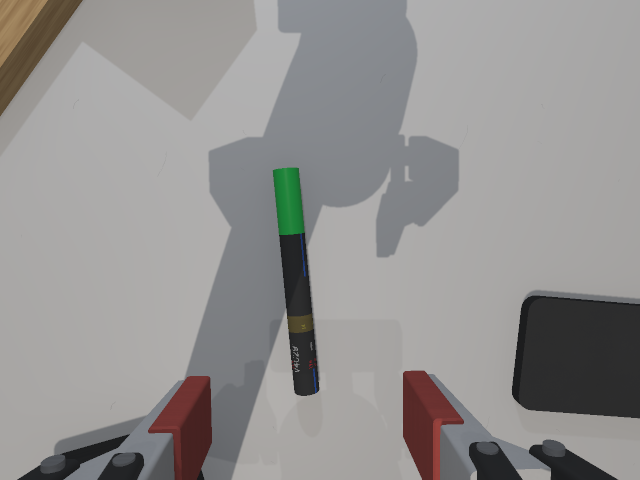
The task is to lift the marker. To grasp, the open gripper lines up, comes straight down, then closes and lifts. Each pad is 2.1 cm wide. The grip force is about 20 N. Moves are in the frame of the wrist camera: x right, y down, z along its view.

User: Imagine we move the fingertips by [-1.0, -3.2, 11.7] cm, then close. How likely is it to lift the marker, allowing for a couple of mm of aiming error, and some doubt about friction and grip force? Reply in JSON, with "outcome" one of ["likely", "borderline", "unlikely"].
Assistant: {"outcome": "borderline"}

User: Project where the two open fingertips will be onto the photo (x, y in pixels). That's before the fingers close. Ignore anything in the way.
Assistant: [243, 282] and [349, 280]

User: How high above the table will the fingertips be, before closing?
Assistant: 0.9 cm

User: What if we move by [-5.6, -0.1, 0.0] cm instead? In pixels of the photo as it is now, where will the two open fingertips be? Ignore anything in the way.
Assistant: [47, 405] and [240, 400]

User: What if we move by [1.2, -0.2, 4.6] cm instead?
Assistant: [263, 365] and [408, 361]

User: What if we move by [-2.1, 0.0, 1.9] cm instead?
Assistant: [170, 390] and [340, 386]

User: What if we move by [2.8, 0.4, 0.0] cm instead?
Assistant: [292, 422] and [481, 416]

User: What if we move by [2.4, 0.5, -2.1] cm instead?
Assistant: [274, 455] and [496, 448]

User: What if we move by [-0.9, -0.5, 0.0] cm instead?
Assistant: [185, 394] and [376, 389]
